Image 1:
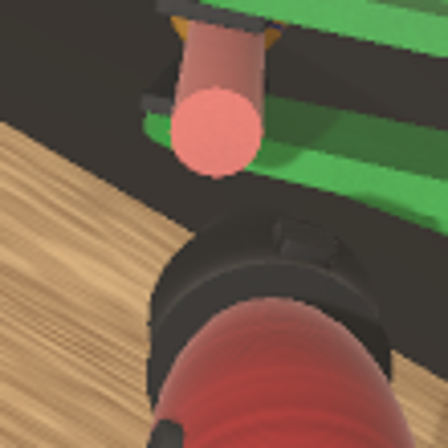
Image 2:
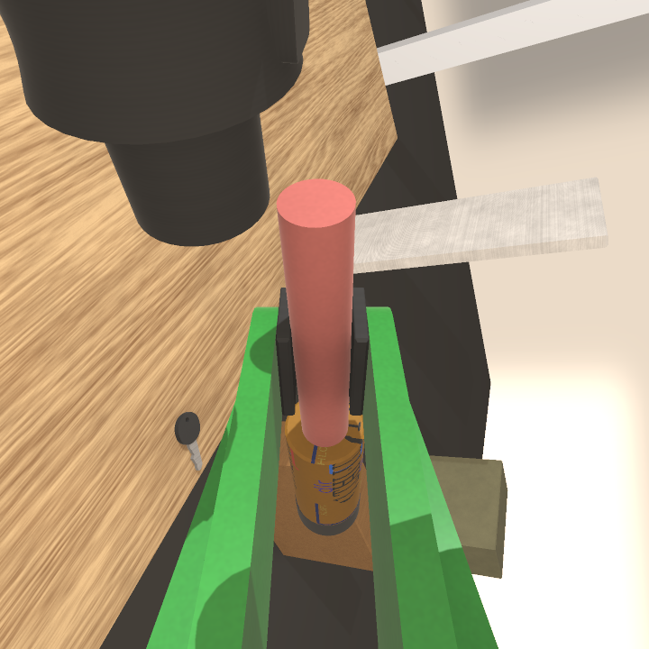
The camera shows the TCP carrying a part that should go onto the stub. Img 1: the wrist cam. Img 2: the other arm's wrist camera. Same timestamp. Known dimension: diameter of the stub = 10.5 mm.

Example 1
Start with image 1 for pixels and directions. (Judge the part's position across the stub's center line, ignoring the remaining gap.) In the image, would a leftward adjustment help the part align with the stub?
Yes
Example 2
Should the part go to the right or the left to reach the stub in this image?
The left
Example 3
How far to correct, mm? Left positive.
5.5 mm
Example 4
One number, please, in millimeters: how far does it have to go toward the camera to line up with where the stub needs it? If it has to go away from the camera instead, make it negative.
+13.4 mm
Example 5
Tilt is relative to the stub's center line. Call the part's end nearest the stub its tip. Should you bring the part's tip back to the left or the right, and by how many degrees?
The right, 3.3°
